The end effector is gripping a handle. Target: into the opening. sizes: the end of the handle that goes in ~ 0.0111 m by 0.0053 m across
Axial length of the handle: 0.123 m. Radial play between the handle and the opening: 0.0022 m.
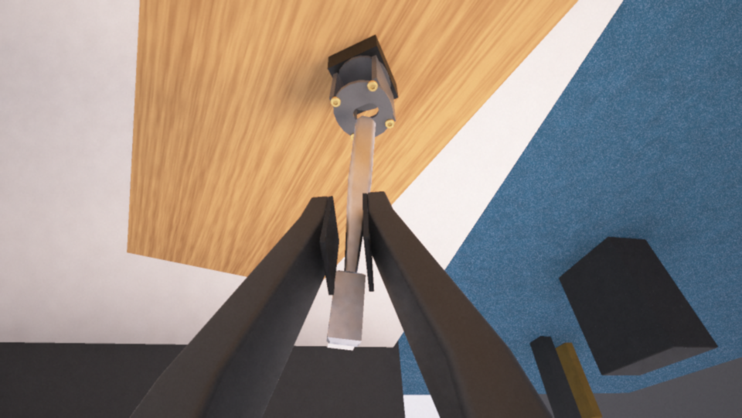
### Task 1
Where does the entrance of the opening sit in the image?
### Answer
[365, 112]
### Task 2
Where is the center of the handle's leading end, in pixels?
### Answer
[366, 118]
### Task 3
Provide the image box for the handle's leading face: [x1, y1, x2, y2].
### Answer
[360, 115, 371, 121]
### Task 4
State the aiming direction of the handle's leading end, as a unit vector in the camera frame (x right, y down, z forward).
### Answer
[0.05, -0.76, 0.64]
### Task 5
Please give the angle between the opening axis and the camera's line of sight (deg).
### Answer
29
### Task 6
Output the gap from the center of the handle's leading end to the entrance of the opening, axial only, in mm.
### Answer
11.4
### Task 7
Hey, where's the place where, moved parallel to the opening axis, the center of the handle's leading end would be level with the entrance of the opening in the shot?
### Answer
[366, 108]
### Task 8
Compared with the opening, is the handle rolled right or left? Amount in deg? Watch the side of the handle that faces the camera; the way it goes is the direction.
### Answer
35 deg right
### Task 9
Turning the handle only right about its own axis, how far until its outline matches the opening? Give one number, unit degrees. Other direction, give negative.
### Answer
-35
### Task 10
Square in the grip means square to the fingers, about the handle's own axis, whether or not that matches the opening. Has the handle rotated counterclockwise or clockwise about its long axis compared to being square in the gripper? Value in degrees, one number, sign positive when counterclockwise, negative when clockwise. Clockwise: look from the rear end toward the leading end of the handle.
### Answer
-14
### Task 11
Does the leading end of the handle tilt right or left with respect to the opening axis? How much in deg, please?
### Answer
3 deg right
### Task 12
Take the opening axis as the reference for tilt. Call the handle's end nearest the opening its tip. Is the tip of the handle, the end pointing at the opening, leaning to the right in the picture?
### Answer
Yes
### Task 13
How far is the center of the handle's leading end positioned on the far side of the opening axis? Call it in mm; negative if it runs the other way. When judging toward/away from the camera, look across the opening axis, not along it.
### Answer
-2.6
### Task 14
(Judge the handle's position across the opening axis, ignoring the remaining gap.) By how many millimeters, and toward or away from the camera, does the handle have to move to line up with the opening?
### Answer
2.6 mm away from the camera.
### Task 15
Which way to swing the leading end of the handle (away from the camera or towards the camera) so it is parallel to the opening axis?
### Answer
Away
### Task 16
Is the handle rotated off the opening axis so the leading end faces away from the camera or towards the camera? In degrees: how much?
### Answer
5 deg towards
